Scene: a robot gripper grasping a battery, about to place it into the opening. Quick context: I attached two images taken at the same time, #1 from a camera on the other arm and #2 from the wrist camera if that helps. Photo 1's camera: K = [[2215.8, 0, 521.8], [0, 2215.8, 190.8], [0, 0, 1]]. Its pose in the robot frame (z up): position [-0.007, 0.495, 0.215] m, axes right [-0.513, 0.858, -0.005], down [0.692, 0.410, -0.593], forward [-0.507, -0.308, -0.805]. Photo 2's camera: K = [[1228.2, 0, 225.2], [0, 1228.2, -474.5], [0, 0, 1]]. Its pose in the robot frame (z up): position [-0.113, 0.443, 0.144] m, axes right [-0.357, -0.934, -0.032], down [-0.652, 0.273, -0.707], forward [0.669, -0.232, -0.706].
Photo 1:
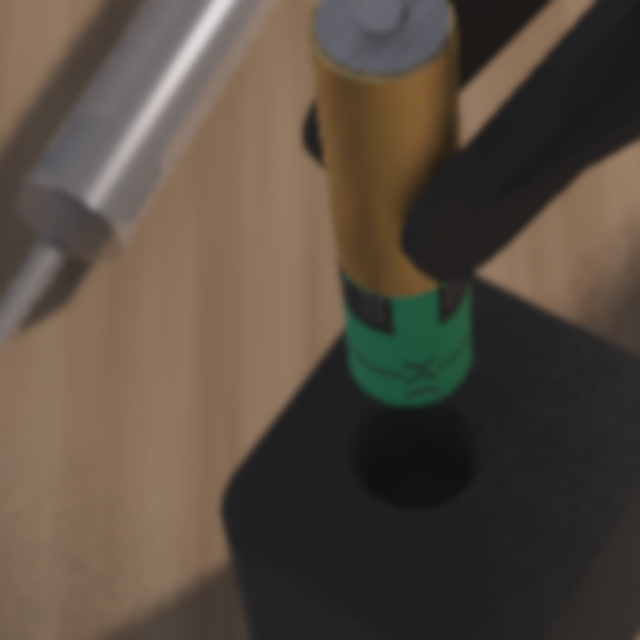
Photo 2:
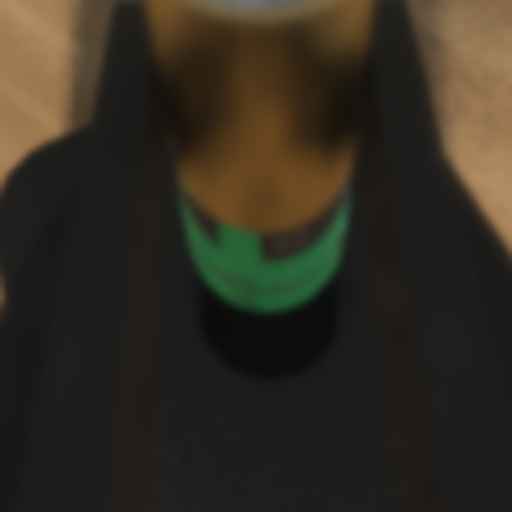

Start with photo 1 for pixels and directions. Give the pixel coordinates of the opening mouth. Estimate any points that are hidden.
(417, 450)
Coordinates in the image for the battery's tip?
(410, 355)
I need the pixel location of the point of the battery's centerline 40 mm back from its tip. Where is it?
(385, 57)
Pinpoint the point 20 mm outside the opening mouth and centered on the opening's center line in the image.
(407, 333)
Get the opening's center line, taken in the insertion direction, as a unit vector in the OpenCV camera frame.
[0.01, 0.59, 0.80]
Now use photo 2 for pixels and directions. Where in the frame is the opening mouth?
(268, 287)
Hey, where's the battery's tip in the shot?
(265, 221)
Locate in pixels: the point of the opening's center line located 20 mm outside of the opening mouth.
(266, 204)
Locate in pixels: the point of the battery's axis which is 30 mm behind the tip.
(260, 36)
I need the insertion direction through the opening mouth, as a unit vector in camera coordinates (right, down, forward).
[0.03, 0.71, 0.71]
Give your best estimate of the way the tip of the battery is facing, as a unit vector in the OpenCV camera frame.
[0.03, 0.71, 0.71]
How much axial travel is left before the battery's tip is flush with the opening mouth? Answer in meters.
0.017 m
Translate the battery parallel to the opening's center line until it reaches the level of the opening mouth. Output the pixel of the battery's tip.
(267, 287)
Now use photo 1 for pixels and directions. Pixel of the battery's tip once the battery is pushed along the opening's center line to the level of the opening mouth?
(418, 450)
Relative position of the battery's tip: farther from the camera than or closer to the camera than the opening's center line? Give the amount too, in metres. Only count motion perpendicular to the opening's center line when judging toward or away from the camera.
0.000 m
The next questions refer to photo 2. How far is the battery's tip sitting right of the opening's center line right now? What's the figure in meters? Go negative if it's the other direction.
0.000
